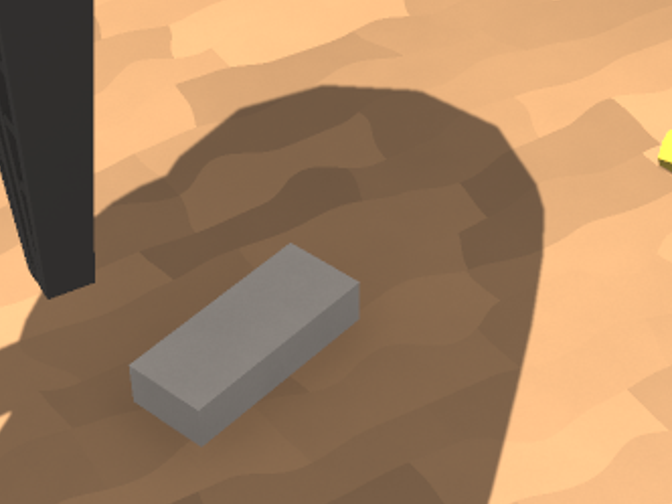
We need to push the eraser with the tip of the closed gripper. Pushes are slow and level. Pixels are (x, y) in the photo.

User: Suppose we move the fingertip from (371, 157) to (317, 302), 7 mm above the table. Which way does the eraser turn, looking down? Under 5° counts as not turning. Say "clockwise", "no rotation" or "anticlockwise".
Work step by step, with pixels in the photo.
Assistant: In the photo, it goes mostly down.
The center of mass is at (247, 341).
The push's line passes right of the center of mass.
Pushing down, right of the center of mass, turns it clockwise.
Answer: clockwise
